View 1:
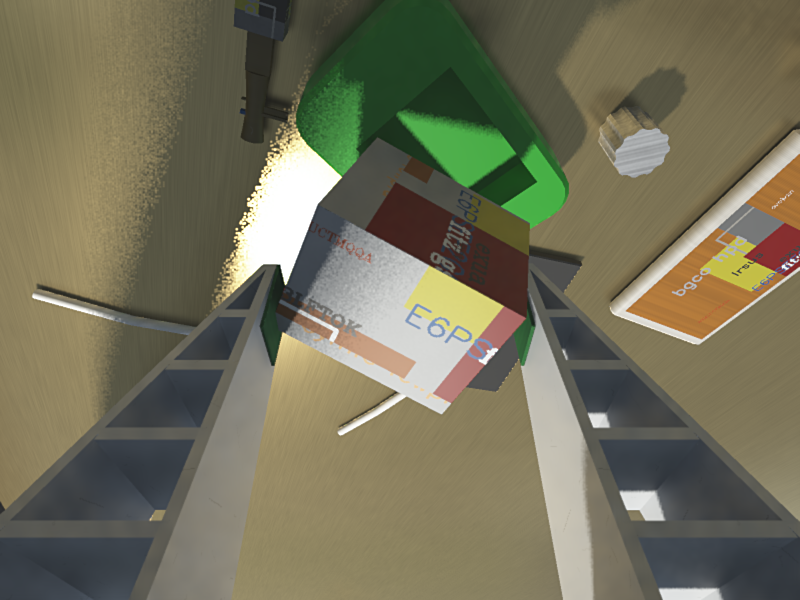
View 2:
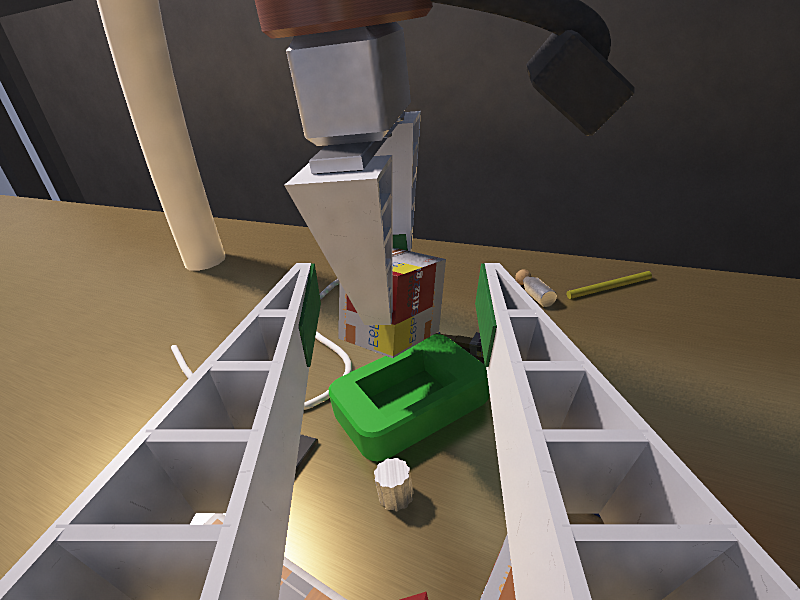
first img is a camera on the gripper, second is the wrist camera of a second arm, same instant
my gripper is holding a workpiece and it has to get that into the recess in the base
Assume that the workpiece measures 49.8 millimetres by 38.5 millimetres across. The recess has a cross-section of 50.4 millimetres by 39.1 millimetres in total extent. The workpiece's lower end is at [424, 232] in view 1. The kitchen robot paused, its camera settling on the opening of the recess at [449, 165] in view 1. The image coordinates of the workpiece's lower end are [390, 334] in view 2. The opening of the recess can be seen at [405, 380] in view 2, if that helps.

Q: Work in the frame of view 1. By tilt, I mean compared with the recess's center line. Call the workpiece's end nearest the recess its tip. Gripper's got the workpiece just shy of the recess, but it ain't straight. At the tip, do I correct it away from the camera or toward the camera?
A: Toward

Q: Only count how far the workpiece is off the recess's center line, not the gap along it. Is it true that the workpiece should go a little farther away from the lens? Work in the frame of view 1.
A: No

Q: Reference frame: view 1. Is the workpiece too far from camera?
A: Yes

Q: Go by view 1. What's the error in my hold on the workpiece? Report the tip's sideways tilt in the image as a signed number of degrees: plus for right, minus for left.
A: 12°

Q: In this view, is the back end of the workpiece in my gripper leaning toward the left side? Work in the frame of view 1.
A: Yes

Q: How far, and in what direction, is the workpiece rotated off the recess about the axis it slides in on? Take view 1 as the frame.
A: 25 degrees counterclockwise

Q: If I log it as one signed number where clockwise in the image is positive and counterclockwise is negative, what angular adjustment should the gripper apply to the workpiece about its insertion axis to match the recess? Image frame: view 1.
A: 25°

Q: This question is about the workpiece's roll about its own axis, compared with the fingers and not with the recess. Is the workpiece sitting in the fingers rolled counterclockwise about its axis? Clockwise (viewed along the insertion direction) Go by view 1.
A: no
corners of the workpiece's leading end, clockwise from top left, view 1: [377, 137], [530, 222], [463, 311], [332, 240]
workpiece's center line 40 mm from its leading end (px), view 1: [393, 306]
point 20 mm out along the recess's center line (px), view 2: [401, 354]
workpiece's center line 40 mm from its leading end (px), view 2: [394, 270]
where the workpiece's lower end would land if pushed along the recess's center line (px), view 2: [396, 370]
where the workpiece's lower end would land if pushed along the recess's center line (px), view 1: [421, 185]

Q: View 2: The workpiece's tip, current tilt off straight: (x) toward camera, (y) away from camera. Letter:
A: x

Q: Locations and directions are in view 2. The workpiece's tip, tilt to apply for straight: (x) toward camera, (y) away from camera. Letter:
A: y
